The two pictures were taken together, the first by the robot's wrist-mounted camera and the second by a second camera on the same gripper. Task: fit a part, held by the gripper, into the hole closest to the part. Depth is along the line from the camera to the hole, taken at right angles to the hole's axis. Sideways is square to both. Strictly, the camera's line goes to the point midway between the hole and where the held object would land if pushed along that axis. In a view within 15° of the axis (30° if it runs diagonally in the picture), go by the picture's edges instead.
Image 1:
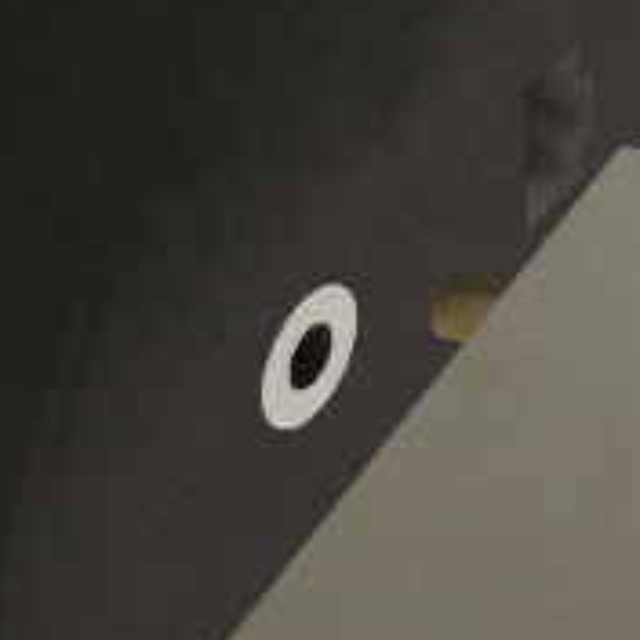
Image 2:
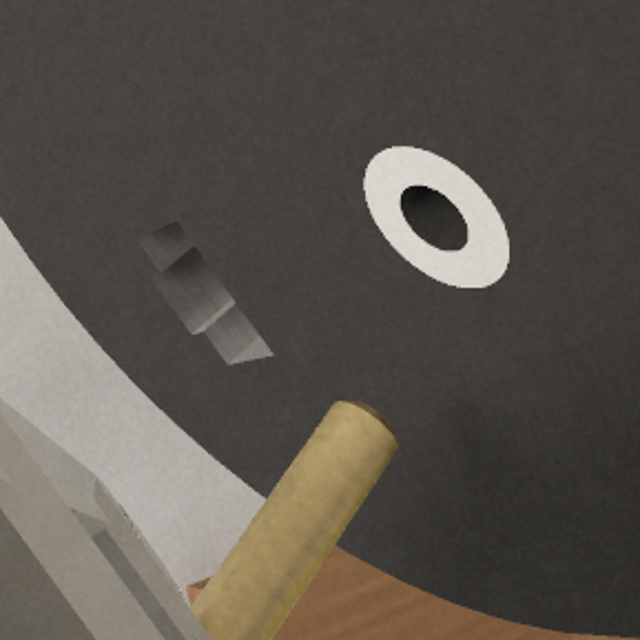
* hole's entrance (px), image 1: (310, 356)
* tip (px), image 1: (441, 302)
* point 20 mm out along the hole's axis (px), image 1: (556, 476)
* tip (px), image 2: (371, 417)
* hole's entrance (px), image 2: (434, 218)
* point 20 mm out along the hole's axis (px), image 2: (186, 453)
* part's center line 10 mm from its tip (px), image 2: (265, 572)
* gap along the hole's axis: 9.2 mm
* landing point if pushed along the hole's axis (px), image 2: (469, 315)
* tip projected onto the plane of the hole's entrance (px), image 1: (332, 253)
